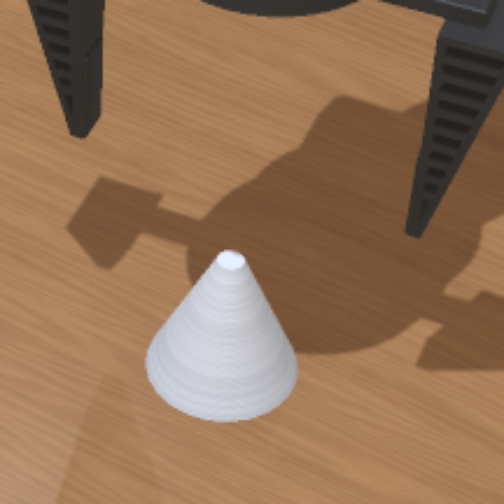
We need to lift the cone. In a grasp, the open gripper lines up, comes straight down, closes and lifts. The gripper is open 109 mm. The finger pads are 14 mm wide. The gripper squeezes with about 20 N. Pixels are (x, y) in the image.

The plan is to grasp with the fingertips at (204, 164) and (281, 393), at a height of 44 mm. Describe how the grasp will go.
It's held firmly, and lifts cleanly.
